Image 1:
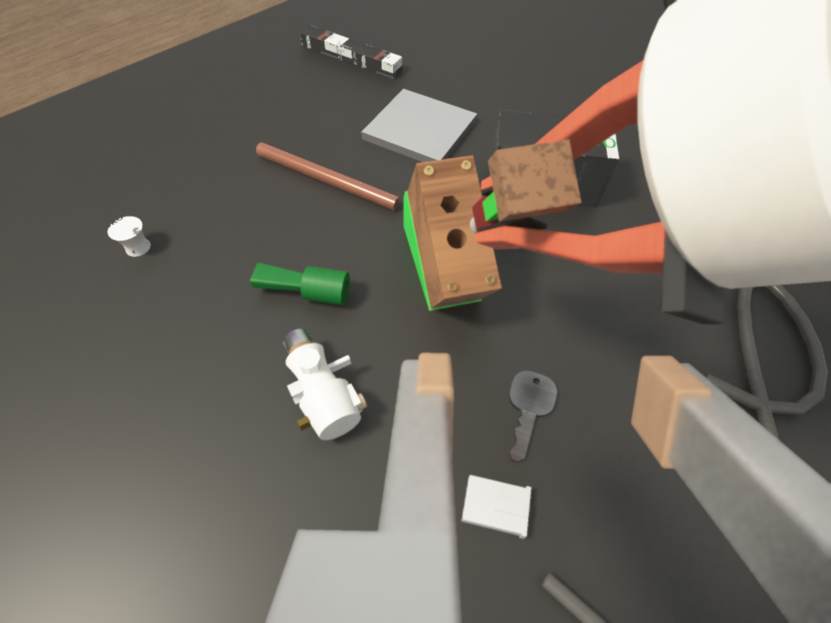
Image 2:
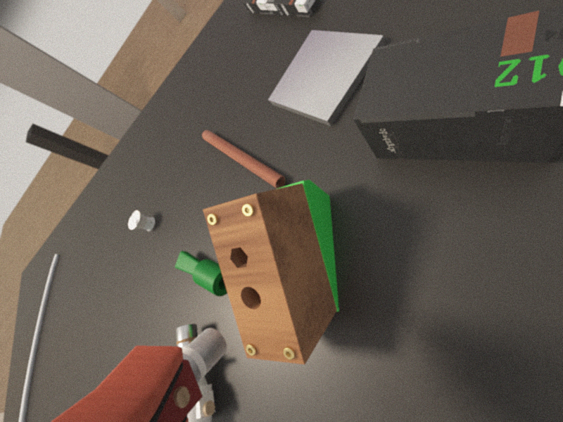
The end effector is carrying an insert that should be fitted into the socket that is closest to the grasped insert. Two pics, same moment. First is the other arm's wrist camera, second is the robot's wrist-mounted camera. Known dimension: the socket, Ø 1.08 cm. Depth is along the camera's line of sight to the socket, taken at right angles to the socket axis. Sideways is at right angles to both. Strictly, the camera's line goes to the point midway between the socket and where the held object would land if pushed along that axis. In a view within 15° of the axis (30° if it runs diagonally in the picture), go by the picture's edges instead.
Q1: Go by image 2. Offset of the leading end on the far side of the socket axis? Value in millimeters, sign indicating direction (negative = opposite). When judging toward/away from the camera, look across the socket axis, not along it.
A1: -3.7
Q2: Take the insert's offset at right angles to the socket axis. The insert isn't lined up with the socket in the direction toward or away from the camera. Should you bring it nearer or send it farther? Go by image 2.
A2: Farther
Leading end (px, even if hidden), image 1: x=480, y=225
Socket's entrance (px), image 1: x=457, y=238
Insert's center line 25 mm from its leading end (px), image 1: x=495, y=212
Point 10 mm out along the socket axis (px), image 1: x=461, y=233
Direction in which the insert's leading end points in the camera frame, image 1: [-0.12, 0.03, 0.99]
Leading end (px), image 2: x=215, y=340
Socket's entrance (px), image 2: x=250, y=298
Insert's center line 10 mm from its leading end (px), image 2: x=193, y=362
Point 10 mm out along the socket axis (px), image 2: x=236, y=309
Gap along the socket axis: 28.3 mm
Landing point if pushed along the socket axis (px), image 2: x=260, y=301
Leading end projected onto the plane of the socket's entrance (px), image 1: x=466, y=240
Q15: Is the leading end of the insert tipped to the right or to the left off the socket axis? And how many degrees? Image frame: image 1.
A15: 0 degrees
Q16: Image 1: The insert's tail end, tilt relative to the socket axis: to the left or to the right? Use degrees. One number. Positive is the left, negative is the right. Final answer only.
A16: 0
